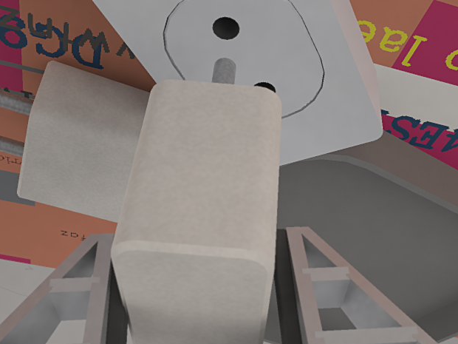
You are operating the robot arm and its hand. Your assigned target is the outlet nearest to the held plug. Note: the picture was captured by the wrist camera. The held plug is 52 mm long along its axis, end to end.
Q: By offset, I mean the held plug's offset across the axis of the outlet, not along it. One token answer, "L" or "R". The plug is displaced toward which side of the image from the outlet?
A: L
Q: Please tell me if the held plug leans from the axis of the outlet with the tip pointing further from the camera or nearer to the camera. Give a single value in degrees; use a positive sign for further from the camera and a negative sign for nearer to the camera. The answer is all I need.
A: 2
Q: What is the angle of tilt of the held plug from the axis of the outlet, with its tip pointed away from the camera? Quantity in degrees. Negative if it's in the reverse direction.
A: 2
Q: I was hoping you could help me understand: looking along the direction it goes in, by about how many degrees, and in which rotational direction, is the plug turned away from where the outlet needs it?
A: 28° clockwise
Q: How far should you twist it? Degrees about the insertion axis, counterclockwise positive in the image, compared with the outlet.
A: +28
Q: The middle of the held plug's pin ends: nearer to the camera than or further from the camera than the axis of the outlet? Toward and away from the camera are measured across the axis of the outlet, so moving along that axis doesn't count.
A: further
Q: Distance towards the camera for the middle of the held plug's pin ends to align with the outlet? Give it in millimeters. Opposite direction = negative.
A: 0.9
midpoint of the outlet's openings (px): (245, 61)
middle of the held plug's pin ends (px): (224, 101)
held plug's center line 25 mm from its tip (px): (212, 193)
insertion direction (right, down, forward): [0.04, -0.82, 0.57]
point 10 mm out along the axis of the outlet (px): (243, 93)
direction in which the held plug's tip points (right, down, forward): [0.06, -0.79, 0.60]
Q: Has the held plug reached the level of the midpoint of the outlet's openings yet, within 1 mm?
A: no
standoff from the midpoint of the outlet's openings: 12.2 mm
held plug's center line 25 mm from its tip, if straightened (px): (215, 196)
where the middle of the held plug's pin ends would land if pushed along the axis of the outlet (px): (228, 63)
